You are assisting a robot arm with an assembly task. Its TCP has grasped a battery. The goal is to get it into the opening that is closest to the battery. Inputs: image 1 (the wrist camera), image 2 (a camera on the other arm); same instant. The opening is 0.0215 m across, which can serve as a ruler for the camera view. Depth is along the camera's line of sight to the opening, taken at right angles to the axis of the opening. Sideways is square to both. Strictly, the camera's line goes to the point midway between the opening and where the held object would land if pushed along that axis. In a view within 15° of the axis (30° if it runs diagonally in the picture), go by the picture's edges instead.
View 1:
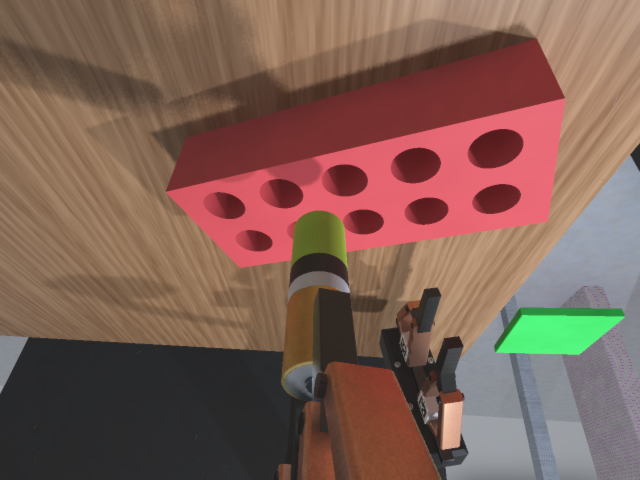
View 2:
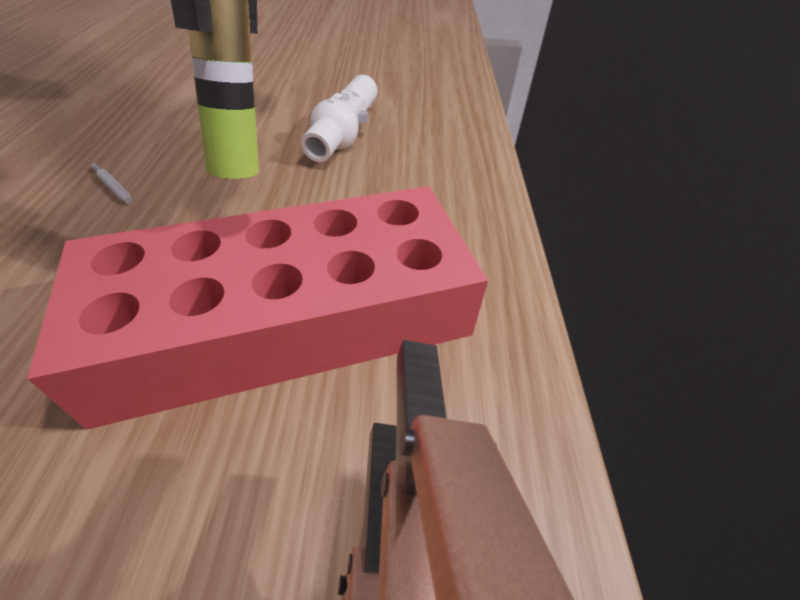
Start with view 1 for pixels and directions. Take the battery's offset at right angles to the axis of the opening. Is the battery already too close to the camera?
Yes
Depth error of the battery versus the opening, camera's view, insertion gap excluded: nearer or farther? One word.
nearer
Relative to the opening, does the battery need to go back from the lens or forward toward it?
Back from the lens, 2 mm.
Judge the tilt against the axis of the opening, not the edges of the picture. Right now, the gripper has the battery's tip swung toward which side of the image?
Left
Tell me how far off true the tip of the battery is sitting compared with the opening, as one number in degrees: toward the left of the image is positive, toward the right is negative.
3°
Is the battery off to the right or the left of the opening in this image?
The left
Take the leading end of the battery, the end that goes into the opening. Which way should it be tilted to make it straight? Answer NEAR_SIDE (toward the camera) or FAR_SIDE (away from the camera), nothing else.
NEAR_SIDE
